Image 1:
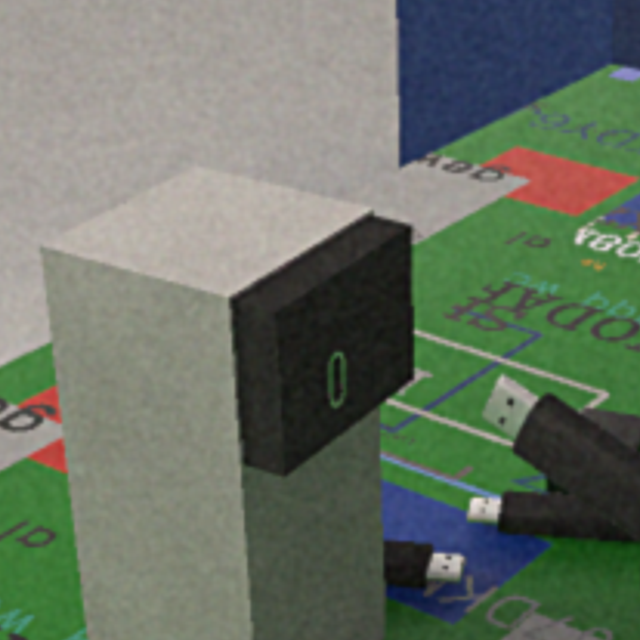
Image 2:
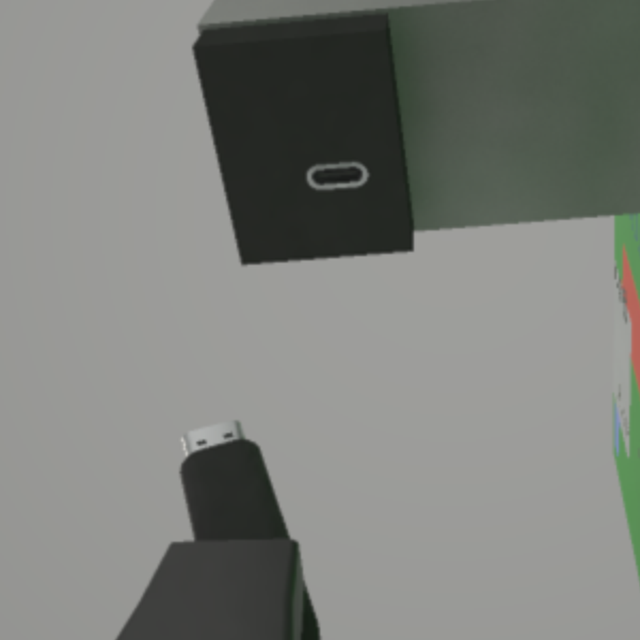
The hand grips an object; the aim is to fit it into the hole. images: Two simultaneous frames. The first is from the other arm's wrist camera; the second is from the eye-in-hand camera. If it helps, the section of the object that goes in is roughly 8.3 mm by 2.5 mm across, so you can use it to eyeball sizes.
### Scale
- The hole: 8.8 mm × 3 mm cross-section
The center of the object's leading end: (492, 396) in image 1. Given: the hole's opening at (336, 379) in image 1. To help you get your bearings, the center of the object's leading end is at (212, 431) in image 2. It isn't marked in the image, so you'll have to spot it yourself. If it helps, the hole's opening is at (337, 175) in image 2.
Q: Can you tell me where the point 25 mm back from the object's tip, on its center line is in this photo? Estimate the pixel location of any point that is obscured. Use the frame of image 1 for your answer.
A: (627, 488)
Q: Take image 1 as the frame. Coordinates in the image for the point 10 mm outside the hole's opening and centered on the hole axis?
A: (386, 393)
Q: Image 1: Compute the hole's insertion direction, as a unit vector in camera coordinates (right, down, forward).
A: [-0.88, -0.25, 0.41]
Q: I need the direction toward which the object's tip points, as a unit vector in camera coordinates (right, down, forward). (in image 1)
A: [-0.81, -0.55, 0.21]
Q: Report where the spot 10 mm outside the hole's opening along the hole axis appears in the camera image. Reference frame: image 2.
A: (331, 203)
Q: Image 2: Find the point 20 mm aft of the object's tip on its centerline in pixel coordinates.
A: (239, 529)
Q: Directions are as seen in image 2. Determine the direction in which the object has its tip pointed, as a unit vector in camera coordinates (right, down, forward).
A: [-0.37, -0.43, 0.82]
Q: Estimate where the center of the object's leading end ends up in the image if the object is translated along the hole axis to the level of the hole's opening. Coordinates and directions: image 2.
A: (259, 274)
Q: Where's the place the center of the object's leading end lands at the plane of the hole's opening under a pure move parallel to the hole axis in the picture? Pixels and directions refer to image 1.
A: (268, 333)
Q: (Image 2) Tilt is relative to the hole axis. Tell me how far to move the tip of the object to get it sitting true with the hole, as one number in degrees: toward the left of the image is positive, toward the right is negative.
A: -20°
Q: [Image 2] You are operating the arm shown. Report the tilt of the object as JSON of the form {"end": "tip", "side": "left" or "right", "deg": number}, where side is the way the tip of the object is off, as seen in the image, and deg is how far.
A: {"end": "tip", "side": "left", "deg": 20}
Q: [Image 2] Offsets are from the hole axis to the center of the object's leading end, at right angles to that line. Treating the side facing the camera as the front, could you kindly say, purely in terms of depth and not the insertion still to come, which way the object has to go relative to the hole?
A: Toward the front
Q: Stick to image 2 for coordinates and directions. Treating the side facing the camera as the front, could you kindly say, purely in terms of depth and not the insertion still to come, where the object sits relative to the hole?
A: Behind it
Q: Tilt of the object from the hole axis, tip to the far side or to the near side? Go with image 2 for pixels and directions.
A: Far side
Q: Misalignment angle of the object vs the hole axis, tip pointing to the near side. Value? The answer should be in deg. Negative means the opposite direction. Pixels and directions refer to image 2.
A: -8
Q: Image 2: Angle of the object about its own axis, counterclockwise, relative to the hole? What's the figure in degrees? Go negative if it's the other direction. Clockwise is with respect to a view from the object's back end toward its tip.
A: -4
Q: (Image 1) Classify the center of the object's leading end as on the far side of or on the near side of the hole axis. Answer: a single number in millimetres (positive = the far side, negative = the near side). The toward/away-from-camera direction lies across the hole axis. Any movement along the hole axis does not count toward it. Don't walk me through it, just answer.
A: -24.6
